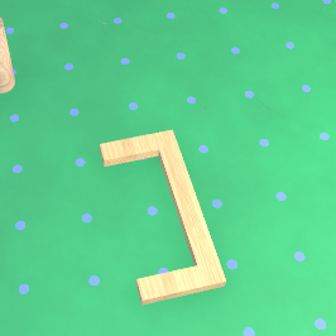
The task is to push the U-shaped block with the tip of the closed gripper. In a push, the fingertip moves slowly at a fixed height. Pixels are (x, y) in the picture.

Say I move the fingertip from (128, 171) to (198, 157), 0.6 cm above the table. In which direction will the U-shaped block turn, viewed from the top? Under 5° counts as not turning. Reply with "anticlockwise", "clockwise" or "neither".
clockwise
